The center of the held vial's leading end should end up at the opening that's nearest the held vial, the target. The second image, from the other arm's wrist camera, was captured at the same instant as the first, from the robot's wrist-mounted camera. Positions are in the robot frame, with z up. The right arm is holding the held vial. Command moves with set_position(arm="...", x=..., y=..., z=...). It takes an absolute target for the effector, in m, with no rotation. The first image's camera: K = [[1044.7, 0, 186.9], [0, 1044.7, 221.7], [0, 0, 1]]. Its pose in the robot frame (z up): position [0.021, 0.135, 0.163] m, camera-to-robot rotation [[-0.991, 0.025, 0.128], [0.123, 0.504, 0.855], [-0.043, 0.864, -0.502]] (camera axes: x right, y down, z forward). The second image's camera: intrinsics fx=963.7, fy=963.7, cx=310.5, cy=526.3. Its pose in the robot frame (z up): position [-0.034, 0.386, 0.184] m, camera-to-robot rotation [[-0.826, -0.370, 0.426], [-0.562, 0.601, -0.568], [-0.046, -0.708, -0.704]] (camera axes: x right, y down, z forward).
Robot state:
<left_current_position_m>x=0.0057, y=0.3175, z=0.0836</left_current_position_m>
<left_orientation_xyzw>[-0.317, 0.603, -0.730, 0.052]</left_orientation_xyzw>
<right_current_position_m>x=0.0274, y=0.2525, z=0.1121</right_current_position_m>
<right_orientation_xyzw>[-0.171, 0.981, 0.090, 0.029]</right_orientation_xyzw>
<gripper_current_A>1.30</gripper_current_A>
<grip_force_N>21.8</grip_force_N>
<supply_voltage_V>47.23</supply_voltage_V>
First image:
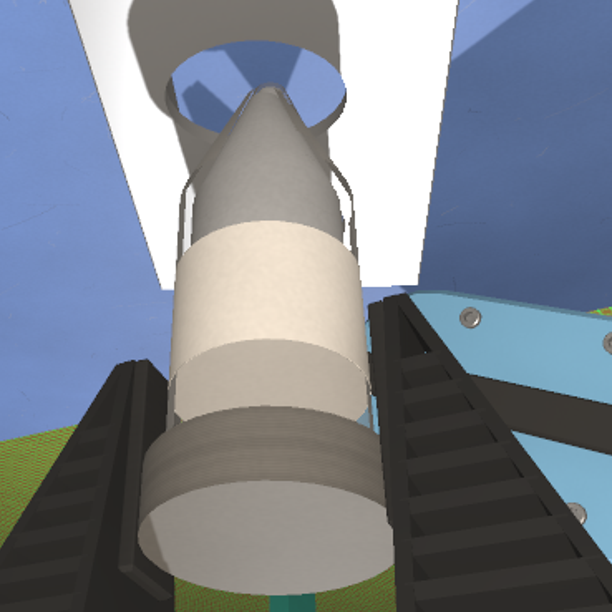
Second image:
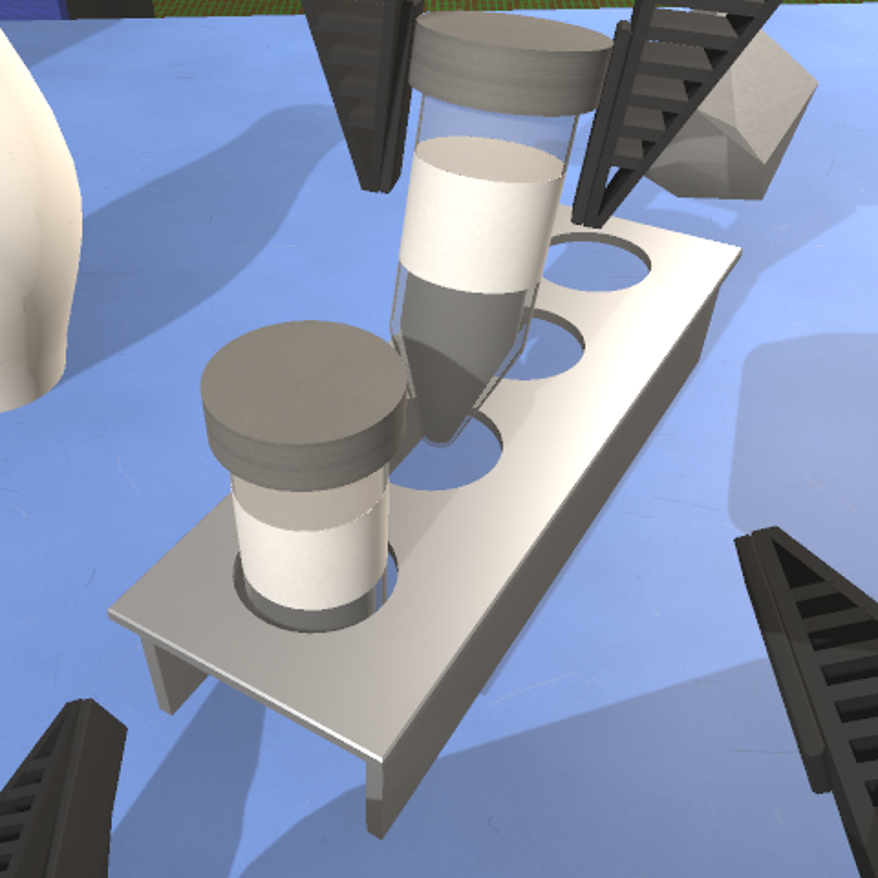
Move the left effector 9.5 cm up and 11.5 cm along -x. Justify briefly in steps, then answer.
Now at x=0.0057, y=0.3175, z=0.0836
Move by x=-0.1150, y=0.0000, z=0.0950
x: 0.0057 - 0.1150 = -0.1093
y: 0.3175 + 0.0000 = 0.3175
z: 0.0836 + 0.0950 = 0.1786
So: set_position(arm="left", x=-0.1093, y=0.3175, z=0.1786)
